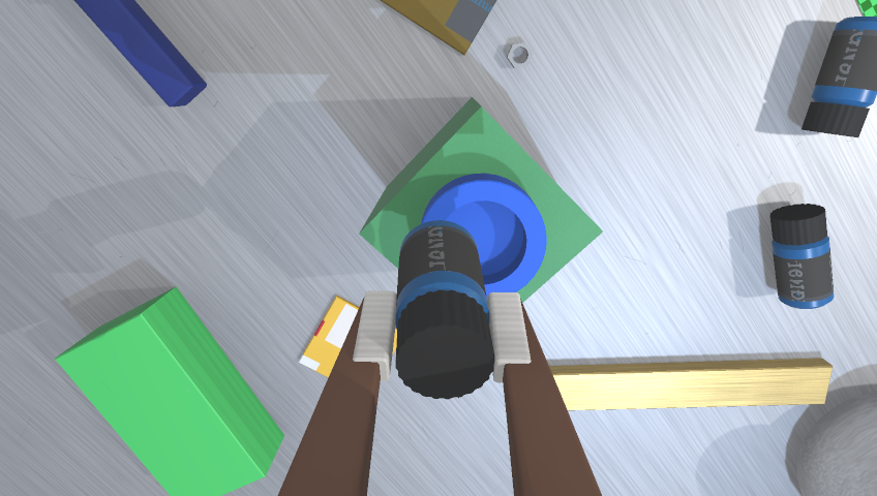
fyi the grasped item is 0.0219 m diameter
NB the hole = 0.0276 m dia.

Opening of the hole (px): [482, 243]
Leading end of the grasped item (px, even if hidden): [438, 251]
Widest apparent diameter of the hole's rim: 89 px
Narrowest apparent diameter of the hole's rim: 83 px
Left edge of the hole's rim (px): [438, 246]
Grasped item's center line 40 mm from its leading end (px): [444, 346]
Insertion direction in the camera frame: [0.02, -0.32, 0.95]
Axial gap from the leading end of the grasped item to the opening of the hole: 14.5 mm
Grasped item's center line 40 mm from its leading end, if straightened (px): [433, 312]
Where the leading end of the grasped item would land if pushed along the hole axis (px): [439, 236]
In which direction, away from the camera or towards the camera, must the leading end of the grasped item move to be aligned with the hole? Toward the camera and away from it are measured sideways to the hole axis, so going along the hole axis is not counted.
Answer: Away
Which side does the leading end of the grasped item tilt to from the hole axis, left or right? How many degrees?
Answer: Left, 2°
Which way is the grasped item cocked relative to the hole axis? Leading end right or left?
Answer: Left
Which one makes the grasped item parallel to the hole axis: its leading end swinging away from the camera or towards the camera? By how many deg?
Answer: Away, 13°
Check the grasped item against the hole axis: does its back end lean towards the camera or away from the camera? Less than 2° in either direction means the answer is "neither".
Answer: Away
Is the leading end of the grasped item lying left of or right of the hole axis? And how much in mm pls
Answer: Left, 13.1 mm
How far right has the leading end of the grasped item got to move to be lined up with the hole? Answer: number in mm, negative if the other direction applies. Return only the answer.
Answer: 13.1
